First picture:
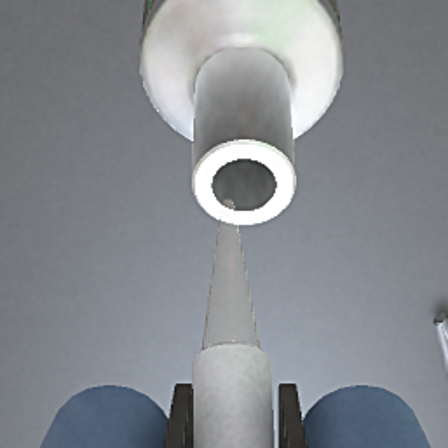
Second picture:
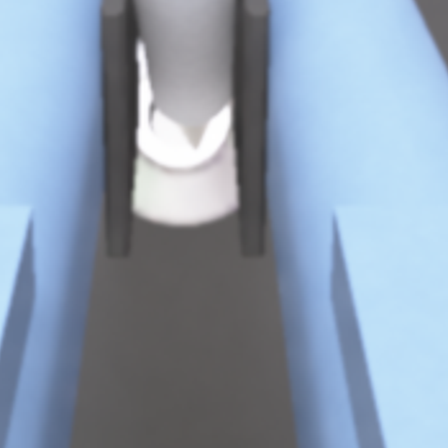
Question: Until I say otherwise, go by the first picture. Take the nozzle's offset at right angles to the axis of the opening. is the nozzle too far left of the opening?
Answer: yes
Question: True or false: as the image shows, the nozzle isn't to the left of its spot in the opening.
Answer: False
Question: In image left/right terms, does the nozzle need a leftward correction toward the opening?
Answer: No
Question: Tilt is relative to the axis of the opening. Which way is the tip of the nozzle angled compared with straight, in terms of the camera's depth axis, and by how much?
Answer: Toward the camera, 14.6°
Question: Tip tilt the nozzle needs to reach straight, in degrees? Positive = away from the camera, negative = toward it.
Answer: +14.6°
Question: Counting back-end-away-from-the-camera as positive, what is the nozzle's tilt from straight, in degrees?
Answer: 14.6 degrees
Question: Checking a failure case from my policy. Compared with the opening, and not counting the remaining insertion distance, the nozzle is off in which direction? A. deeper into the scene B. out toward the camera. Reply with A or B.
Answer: B
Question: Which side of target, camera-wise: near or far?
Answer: Near.
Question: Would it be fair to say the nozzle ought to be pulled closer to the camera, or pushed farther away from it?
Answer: pushed
